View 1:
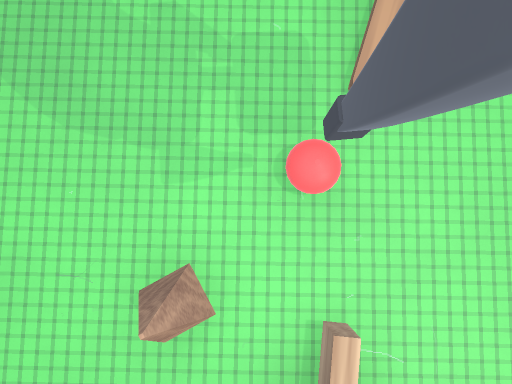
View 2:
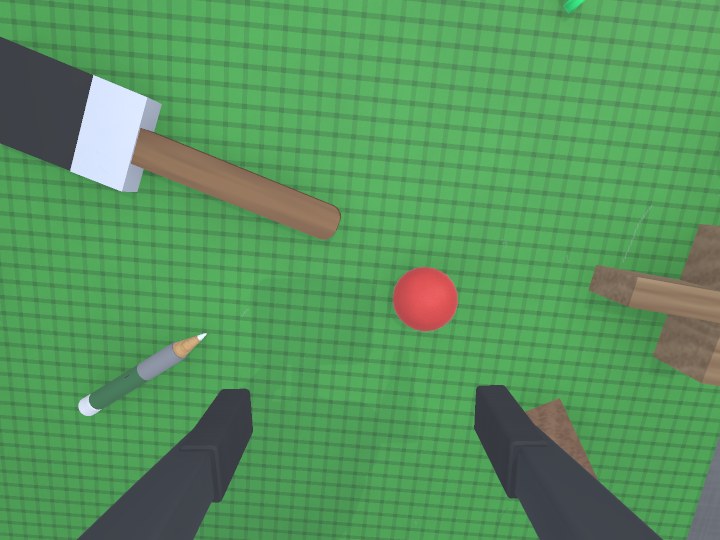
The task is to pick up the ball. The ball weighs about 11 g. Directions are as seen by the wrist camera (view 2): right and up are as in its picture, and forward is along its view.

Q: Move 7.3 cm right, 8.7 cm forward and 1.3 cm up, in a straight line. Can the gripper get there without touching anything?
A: No.

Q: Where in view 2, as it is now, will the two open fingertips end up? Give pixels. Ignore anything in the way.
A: (447, 319) and (566, 317)
